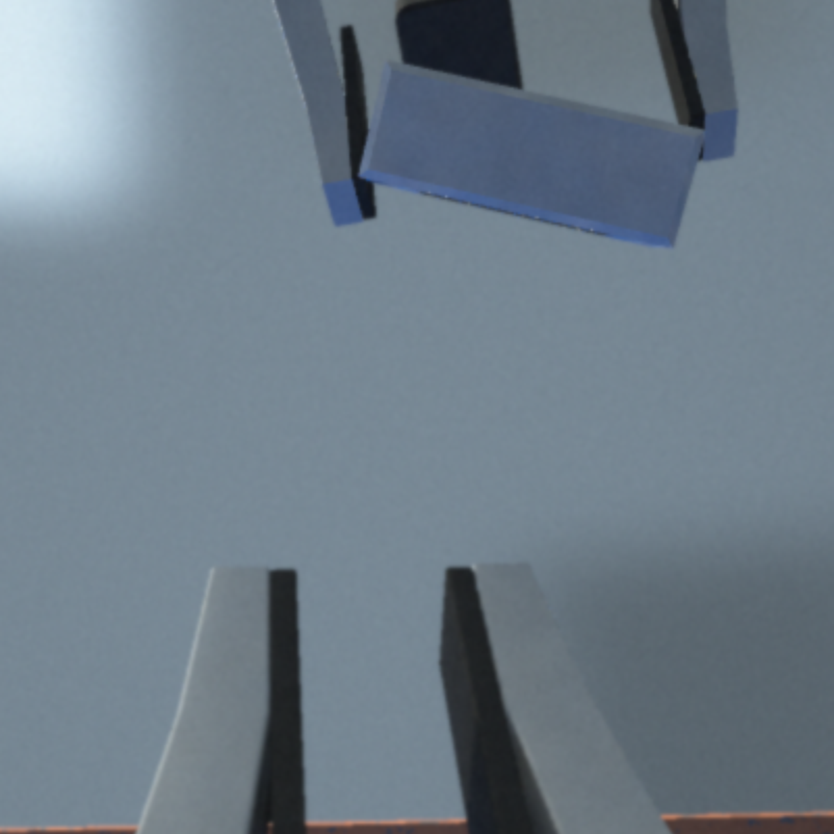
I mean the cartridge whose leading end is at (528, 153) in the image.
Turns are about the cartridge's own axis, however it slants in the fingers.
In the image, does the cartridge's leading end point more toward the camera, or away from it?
toward
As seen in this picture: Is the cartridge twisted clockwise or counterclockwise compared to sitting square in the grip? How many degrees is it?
clockwise, 23°
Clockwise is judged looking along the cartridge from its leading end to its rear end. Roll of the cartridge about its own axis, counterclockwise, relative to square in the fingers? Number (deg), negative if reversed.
-23
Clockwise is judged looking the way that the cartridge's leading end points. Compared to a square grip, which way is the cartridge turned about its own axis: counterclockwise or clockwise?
counterclockwise
